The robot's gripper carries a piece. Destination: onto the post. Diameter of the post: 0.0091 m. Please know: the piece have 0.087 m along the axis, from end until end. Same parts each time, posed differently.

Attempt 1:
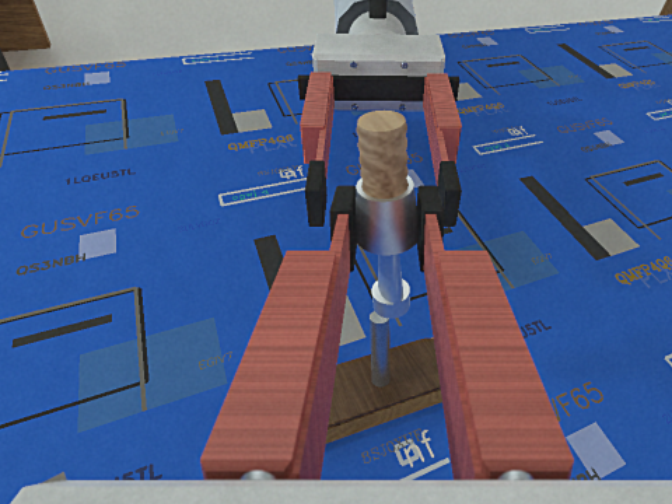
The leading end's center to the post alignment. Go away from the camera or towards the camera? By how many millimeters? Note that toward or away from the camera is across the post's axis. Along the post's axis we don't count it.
7.6 mm away
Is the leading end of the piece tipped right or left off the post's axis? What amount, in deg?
2 degrees right
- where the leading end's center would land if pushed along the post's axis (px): (391, 327)

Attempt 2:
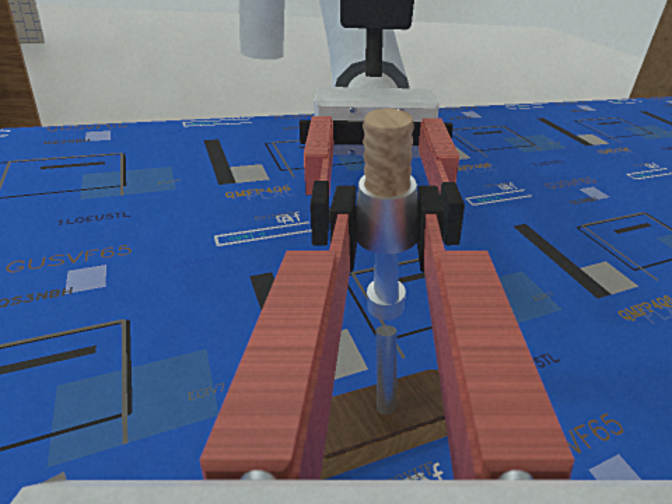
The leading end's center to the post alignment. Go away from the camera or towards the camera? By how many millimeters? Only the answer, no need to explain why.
1.3 mm away
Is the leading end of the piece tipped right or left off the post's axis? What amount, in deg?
1 degree left
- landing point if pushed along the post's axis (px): (386, 332)

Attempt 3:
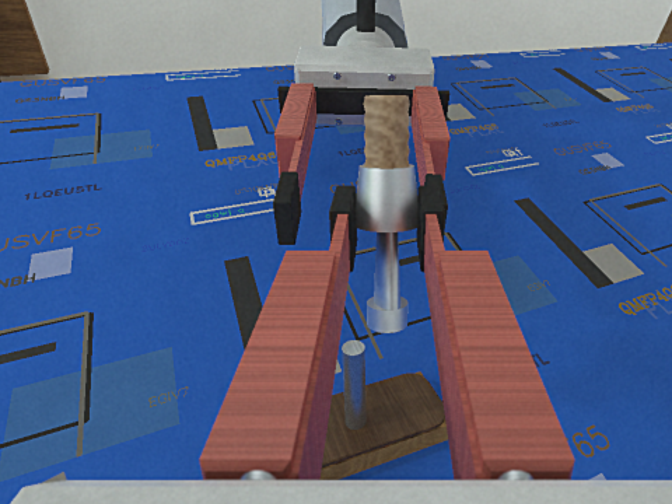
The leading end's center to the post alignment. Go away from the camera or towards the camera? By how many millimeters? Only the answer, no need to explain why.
0.7 mm away
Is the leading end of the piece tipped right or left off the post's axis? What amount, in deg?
0 degrees
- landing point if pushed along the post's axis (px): (387, 347)
